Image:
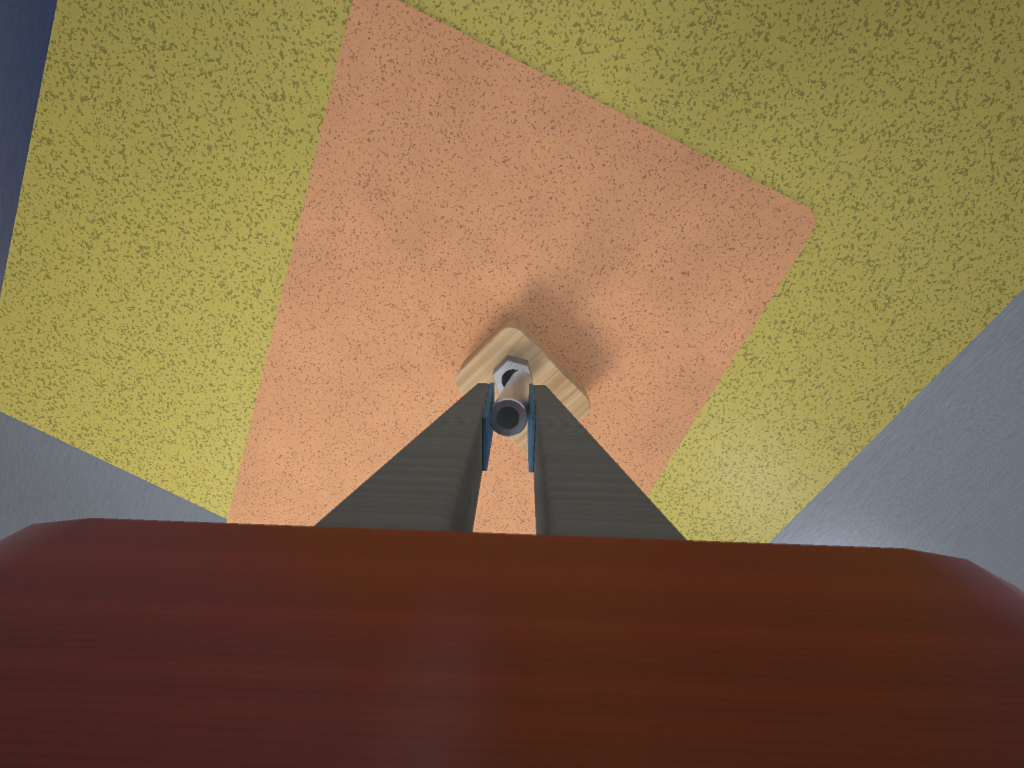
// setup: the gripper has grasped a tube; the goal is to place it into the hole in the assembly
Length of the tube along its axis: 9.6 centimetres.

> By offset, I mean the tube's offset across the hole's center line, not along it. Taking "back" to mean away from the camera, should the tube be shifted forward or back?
back
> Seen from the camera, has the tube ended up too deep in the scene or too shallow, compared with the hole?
Too shallow
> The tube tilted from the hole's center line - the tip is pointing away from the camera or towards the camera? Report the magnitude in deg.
11.7° away
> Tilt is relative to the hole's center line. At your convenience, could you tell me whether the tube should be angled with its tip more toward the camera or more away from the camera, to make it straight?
Toward
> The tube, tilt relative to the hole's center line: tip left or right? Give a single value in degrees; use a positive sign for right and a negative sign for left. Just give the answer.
2.5
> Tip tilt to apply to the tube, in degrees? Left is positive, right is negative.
+2.5°
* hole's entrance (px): [512, 380]
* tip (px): [521, 381]
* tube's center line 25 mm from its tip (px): [518, 387]
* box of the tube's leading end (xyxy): [510, 370, 531, 392]
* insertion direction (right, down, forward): [0.03, -0.33, 0.94]
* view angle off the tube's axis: 6.7°
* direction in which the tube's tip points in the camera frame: [0.06, -0.13, 0.99]
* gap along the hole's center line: 12.5 mm
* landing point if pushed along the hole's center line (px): [521, 374]
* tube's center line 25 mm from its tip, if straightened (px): [520, 398]
